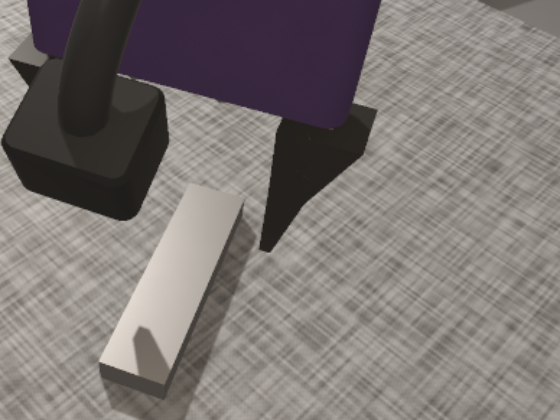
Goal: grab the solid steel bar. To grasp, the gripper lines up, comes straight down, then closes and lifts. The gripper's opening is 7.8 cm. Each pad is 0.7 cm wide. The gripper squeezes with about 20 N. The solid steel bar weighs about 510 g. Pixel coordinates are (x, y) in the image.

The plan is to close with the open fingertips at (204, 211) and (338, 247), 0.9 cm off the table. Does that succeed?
No
